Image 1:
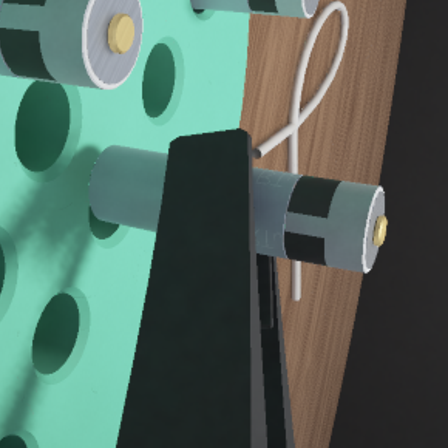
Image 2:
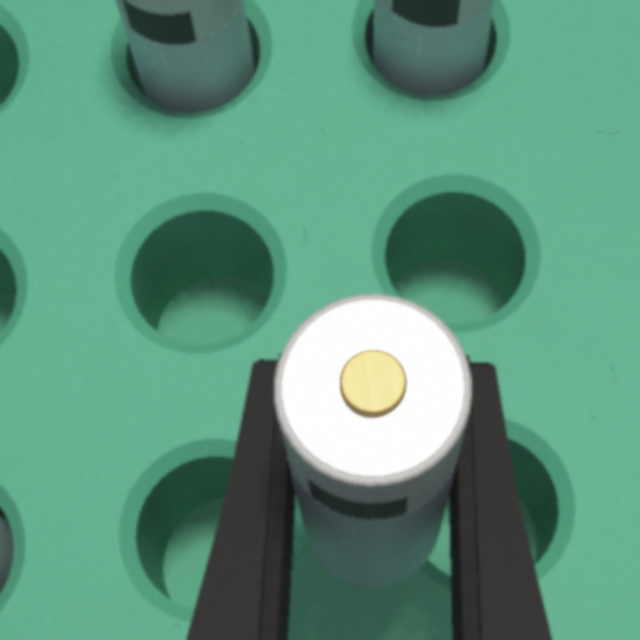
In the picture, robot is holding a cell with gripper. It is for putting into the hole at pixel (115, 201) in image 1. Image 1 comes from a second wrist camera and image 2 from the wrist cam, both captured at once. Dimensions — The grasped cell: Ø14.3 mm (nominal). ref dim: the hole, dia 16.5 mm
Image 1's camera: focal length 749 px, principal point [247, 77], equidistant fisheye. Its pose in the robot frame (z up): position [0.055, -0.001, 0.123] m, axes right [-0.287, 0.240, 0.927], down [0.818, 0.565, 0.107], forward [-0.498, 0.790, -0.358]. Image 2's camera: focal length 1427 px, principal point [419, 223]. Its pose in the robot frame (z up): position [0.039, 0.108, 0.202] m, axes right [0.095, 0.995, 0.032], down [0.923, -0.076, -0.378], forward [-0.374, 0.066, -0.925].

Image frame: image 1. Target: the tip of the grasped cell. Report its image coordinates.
[108, 182]
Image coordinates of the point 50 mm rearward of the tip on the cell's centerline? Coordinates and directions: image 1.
[375, 230]
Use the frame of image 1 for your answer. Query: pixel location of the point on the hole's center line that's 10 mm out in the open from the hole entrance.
[159, 210]
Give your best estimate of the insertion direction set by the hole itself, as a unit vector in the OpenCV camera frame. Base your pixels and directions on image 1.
[-0.93, -0.11, 0.36]
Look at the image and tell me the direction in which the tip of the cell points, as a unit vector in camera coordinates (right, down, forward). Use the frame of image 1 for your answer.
[-0.93, -0.10, 0.36]
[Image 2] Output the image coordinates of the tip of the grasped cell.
[372, 517]
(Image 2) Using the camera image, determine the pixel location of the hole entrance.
[484, 504]
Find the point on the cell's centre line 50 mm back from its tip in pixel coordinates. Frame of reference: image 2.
[373, 385]
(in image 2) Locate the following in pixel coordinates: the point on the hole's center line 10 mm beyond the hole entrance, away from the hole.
[492, 485]
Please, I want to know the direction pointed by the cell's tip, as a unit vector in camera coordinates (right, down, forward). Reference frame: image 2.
[-0.03, 0.38, 0.92]
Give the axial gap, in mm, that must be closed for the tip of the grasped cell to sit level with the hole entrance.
4.4 mm
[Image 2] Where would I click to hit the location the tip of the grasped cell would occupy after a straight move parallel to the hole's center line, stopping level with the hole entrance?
[372, 525]
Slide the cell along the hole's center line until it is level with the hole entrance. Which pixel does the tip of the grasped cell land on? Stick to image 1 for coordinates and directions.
[88, 178]
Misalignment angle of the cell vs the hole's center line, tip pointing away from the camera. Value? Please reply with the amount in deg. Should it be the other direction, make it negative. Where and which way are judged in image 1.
0.0
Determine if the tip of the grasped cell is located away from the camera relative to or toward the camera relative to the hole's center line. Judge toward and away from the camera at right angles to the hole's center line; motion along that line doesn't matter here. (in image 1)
toward
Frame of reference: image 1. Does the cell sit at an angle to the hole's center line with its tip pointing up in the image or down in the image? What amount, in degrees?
down, 0.2°
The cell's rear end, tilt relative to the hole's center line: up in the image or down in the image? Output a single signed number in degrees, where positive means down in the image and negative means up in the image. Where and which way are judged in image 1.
-0.2
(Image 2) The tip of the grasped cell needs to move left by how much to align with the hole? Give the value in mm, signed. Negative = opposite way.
-12.1
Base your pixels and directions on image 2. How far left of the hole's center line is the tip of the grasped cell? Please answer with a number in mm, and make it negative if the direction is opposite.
12.1
